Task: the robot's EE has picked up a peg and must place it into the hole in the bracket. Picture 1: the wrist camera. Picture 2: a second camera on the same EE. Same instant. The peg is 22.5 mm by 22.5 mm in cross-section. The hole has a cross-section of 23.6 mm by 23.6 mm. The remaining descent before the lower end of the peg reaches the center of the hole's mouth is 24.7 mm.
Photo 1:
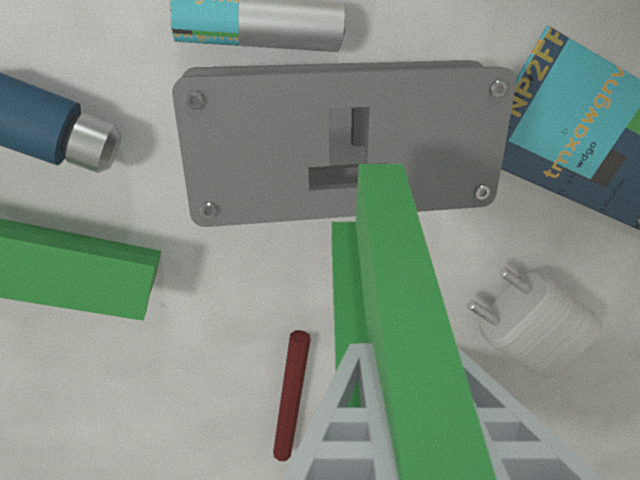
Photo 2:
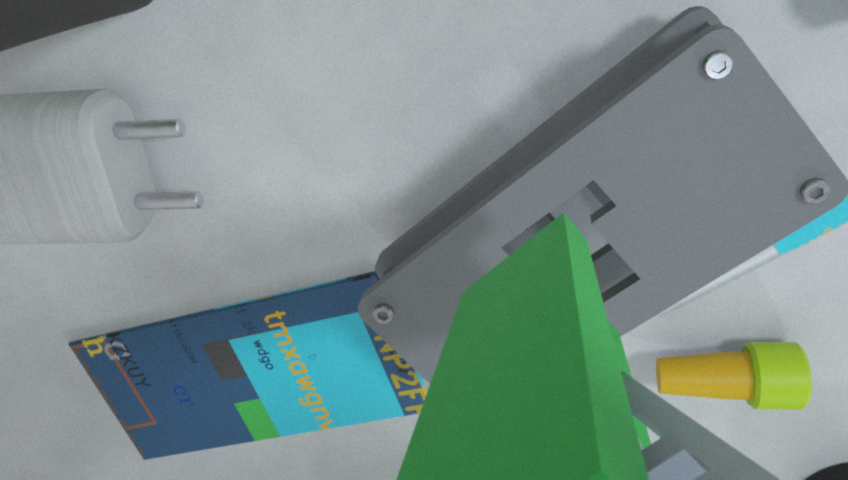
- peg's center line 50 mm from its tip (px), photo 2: (561, 452)
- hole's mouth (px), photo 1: (348, 149)
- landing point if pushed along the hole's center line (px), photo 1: (355, 172)
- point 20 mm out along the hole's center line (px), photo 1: (365, 171)
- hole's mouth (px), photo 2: (582, 255)
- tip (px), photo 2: (553, 302)
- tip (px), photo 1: (377, 204)

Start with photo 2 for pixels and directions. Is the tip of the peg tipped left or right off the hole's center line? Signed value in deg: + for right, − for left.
-1

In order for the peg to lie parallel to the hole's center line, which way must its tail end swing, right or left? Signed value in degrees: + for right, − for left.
-1
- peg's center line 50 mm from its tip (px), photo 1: (407, 374)
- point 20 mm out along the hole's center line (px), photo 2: (588, 308)

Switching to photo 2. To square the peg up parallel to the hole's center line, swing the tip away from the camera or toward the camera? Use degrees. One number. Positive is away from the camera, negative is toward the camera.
-14

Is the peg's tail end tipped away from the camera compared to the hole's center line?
no

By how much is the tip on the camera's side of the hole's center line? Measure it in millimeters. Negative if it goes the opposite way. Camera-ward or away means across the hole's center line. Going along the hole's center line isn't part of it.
5

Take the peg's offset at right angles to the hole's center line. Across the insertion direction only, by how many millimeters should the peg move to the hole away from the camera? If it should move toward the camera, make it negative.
+5 mm

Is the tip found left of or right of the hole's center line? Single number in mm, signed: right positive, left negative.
-6

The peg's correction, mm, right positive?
6 mm
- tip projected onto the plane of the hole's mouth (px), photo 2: (552, 236)
